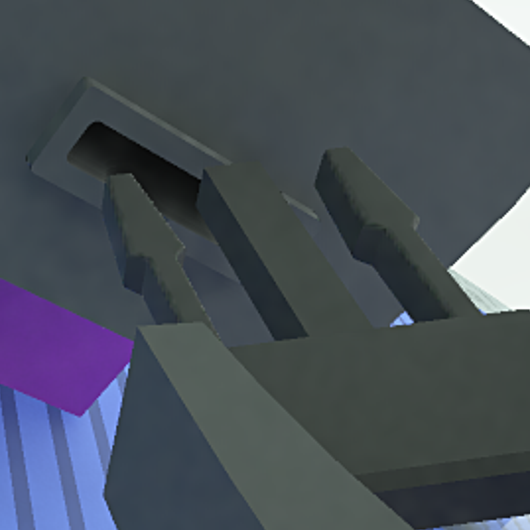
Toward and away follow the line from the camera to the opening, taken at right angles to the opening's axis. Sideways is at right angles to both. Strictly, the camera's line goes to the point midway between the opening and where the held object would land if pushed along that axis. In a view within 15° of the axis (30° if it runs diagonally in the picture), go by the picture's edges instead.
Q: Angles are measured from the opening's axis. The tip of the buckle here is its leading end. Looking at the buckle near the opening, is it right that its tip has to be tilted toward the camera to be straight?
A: No
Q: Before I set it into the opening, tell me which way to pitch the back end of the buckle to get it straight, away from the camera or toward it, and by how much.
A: Toward the camera by 4°
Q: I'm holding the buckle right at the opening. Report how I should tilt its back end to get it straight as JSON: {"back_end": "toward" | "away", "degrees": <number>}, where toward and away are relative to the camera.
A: {"back_end": "toward", "degrees": 4}
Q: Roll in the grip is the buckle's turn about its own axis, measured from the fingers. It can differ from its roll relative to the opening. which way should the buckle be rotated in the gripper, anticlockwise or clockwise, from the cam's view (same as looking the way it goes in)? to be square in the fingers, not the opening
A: clockwise
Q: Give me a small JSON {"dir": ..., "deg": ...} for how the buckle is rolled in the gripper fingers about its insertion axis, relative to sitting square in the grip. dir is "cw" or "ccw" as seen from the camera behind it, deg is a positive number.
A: {"dir": "ccw", "deg": 7}
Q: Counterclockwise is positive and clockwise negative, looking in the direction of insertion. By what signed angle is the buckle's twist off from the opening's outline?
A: +34°
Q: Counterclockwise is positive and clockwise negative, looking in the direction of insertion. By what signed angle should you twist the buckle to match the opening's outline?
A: -34°
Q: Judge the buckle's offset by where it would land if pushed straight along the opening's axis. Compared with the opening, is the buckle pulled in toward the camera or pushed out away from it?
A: Pulled in
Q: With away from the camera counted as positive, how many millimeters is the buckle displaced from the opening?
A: -1 mm
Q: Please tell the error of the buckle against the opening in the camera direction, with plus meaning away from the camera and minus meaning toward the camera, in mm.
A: -1 mm
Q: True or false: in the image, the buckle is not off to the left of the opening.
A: True
